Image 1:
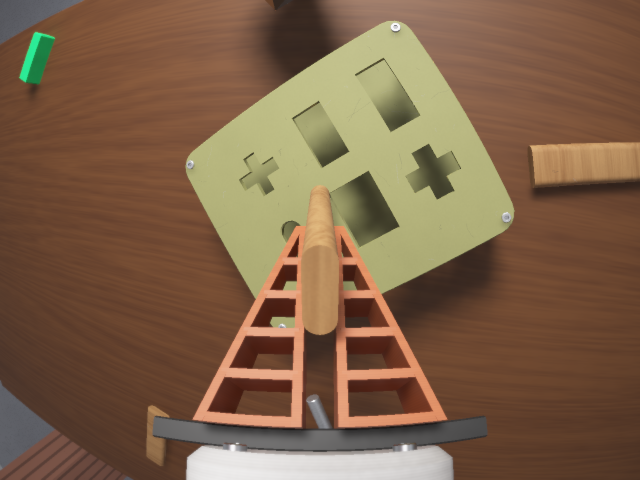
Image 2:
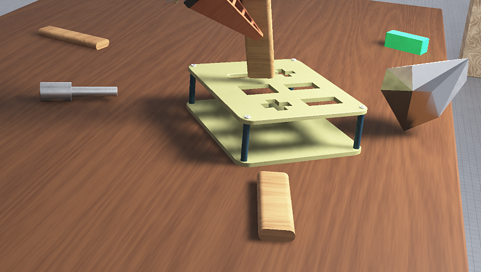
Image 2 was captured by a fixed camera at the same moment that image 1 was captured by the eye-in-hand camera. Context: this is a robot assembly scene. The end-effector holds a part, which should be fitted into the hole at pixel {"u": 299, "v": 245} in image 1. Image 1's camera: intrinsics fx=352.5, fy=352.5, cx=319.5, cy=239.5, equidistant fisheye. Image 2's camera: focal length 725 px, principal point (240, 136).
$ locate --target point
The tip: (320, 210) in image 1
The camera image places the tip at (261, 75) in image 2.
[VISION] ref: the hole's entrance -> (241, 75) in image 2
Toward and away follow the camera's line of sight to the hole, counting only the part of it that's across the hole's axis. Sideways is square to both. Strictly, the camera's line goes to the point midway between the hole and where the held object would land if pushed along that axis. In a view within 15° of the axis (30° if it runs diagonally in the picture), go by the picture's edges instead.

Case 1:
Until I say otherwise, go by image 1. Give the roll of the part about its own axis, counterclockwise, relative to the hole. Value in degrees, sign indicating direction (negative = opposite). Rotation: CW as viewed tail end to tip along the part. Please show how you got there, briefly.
Across its tip, its midline runs from (310, 210) to (329, 210)
Matched to the hole, that would run from (311, 215) to (328, 205)
So it's rolled about 31° clockwise
Final answer: -31
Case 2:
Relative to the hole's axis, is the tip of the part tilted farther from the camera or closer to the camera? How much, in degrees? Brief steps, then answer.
Tip at (320, 210)
50 mm back along its center line: (320, 249)
If it were straight, that would be at (278, 230)
The difference has a component of 23.1 px closer to the camera
At about 3.11 px/mm, that's 23.1 / 3.11 = 7.4 mm
Its tail end leans asin(7.4 / 50) = 9° that way, so its tip points farther from the camera
Final answer: 9 deg farther
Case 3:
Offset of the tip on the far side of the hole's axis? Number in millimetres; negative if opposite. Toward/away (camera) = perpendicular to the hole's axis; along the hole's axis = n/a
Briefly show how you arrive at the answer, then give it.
Image 1: tip at (320, 210), hole at (299, 245)
Image 2: tip at (261, 75), hole at (241, 75)
Let g be the gap along the axis, d the offset away from image 1's camera, and s the offset downward in image 1
s ≈ -8.8 mm
In image 1 it looks -16.2 mm out along the axis: 0.37 g + 0.93 d + 0.07 s = -16.2
In image 2 it looks 0.9 mm out along the axis: 0.95 g + 0.29 d - 0.14 s = 0.9
Solving: g = 5.4 mm, d = -18.9 mm
Final answer: -18.9
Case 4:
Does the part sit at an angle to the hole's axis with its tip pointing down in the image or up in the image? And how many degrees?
13 deg up
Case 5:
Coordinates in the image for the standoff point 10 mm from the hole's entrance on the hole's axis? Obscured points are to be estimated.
(292, 250)
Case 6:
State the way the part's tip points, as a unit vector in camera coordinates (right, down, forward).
[0.00, -0.31, 0.95]
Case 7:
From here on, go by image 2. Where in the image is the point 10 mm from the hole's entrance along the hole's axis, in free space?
(242, 63)
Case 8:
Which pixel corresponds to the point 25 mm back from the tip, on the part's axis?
(259, 49)
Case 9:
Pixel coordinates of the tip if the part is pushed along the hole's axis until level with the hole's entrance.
(260, 82)
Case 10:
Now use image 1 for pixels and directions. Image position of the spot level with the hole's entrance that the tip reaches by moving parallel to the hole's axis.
(322, 209)
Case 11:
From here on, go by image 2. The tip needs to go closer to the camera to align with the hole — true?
no
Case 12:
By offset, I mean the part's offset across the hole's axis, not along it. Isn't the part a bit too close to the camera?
Yes
